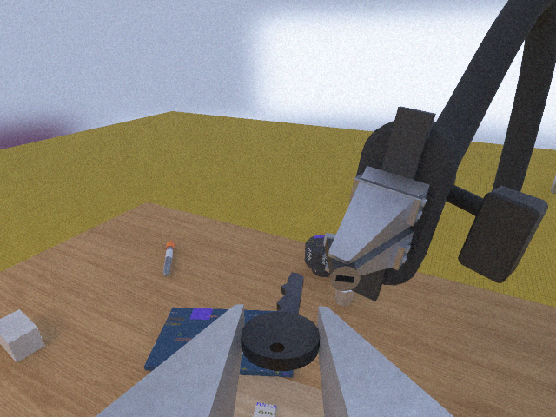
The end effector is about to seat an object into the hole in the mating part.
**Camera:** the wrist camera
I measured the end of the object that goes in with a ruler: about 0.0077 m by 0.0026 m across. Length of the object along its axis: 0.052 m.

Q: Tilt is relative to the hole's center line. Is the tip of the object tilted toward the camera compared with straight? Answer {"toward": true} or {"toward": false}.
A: {"toward": false}
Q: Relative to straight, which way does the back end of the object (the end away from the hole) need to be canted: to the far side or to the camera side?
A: Far side
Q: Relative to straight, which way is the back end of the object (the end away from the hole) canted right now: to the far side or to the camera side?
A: Camera side
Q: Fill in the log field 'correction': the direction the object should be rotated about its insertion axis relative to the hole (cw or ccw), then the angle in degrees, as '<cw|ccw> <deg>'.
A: cw 8
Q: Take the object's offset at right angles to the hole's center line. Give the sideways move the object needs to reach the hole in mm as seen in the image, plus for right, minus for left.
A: +20.8 mm
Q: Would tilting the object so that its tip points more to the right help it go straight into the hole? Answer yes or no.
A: no
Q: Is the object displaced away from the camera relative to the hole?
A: No
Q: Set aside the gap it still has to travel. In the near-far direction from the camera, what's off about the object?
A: It's too near the camera.
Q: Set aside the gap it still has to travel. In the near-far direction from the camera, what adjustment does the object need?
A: Move it farther from the camera.
